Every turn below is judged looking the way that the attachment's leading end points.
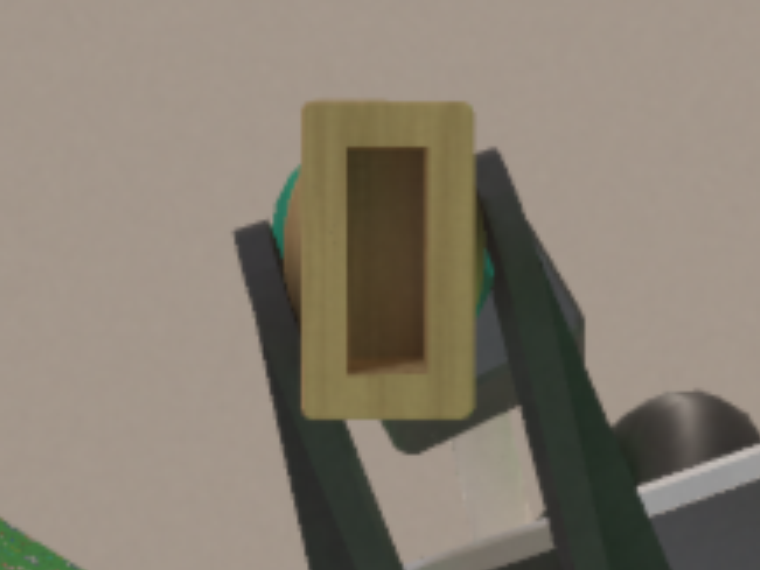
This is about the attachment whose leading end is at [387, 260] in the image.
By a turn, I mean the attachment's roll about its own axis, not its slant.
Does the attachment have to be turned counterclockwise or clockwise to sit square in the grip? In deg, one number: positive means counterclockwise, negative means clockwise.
-17.6

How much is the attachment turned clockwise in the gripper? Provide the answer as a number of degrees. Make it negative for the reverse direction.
-17.6
